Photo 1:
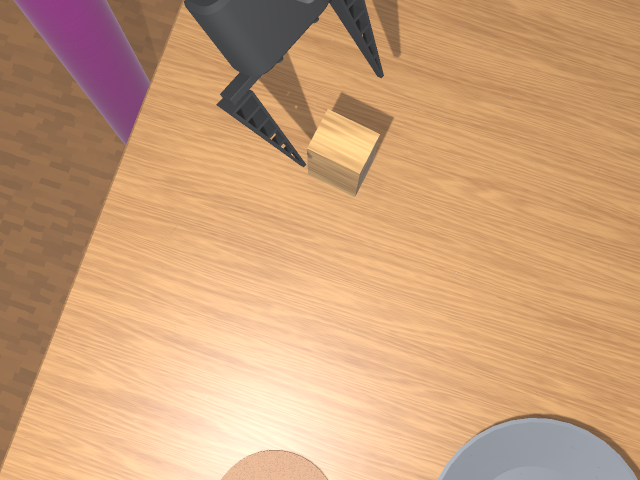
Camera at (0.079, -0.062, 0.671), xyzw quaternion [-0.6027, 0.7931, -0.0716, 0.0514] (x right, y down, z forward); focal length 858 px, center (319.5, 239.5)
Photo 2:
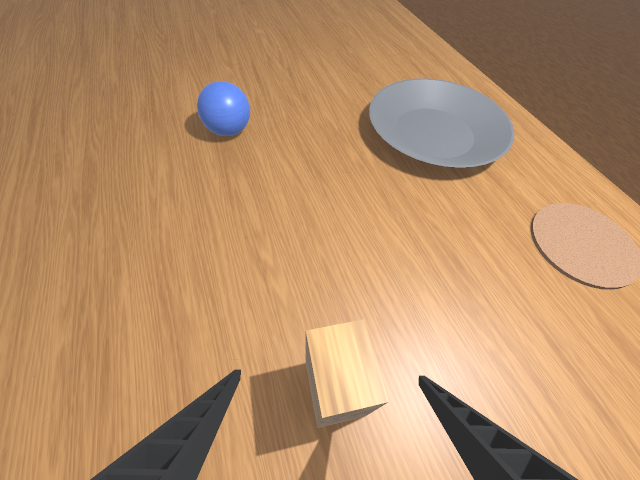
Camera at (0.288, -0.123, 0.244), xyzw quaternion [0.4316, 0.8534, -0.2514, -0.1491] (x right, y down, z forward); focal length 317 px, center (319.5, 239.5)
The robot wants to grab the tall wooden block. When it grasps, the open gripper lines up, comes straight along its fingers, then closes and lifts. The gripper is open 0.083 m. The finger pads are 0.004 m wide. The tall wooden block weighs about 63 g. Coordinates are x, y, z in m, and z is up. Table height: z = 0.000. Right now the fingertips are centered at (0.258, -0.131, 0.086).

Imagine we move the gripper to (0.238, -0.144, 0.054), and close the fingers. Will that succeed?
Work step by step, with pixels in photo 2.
Open fingertips: (258, 343) and (398, 348)
Their height above the table: 0.054 m
Way in: clear.
The fingers overlap it by 0.026 m from their tips.
Width at the pads: 0.037 m
Once gripped, the pads press on it head-on.
Weight: about 63 g
Center of mass: (338, 378)
The pads can hold that.
Answer: Yes.

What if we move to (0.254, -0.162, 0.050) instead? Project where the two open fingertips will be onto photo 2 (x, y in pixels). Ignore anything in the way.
(217, 349) and (356, 354)

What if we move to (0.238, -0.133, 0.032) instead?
(275, 364) and (404, 368)

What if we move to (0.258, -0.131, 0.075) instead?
(244, 379) and (411, 384)

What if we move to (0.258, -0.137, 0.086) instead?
(231, 366) and (407, 372)
